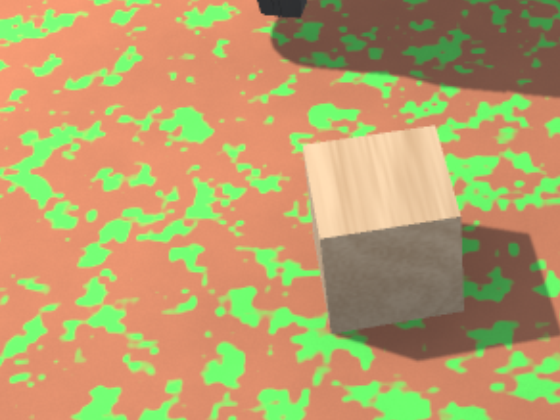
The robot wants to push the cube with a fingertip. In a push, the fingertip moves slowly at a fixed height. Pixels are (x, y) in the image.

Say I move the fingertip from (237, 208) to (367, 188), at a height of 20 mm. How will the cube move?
It slides, and turns clockwise by about 40° (seen from above).
